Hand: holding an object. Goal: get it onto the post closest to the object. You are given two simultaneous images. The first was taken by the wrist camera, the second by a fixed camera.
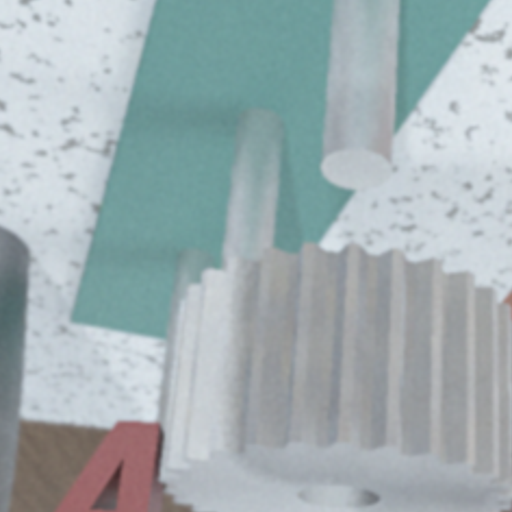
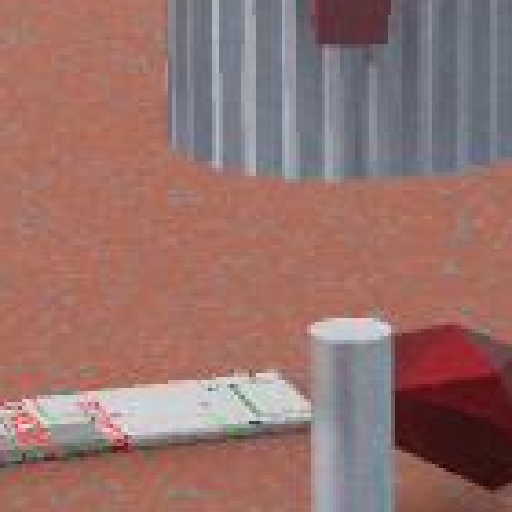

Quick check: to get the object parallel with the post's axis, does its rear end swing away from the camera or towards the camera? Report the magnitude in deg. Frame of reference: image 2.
0°
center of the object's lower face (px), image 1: (347, 324)
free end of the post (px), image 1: (356, 169)
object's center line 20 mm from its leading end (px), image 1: (339, 486)
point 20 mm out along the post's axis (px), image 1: (348, 310)
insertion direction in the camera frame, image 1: [0.04, -0.93, 0.38]
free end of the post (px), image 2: (350, 329)
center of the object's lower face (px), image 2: (349, 135)
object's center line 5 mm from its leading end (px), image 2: (349, 90)
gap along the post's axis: 22 mm
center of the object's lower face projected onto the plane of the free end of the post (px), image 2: (351, 329)
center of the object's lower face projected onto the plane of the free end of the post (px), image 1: (356, 170)
